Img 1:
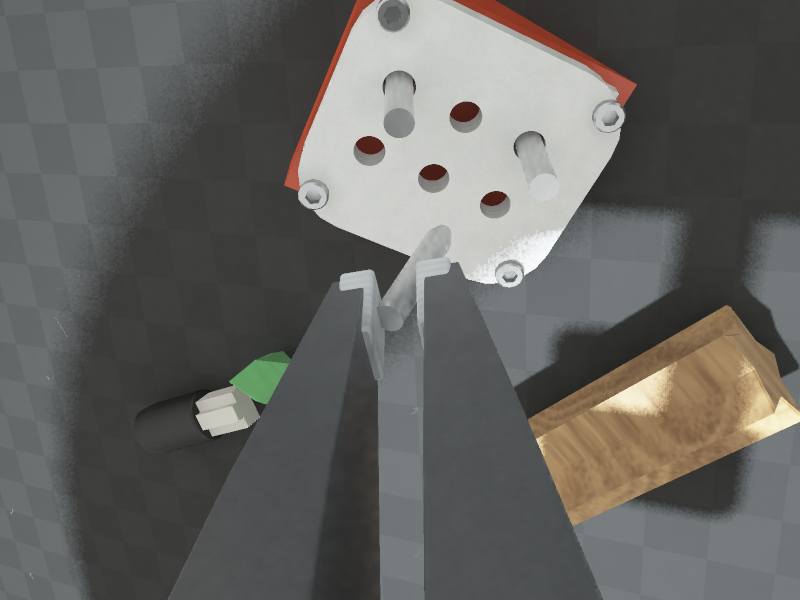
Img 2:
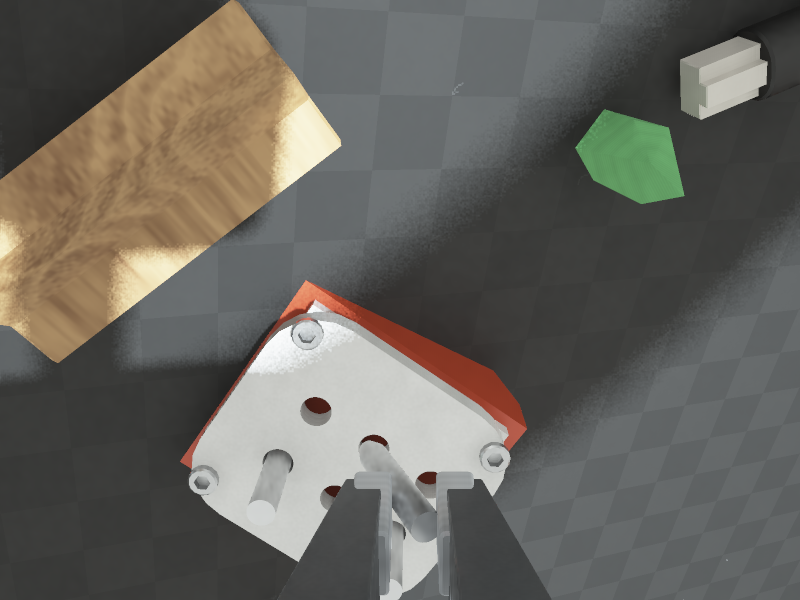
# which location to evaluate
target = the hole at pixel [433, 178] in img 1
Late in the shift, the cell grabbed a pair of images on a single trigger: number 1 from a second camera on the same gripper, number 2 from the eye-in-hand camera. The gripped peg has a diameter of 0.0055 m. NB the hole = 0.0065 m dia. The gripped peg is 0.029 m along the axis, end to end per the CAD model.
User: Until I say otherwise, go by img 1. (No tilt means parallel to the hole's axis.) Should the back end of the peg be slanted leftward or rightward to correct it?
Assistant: It should be slanted rightward.

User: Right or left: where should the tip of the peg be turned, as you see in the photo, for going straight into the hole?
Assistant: left

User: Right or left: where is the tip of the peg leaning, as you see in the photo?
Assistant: right

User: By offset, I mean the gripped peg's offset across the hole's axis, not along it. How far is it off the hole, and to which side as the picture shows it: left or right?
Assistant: 1.0 mm to the right

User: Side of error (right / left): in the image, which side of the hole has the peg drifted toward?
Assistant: Right

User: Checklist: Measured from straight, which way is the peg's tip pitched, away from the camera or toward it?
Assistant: The tip is pitched 2° toward the camera.

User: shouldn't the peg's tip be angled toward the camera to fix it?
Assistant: no

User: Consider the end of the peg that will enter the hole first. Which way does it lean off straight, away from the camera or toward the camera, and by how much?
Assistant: Toward the camera, 2°

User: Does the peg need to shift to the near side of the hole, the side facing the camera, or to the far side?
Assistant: near

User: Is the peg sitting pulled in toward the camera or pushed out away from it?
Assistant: Pushed out away from the camera, 6.2 mm.
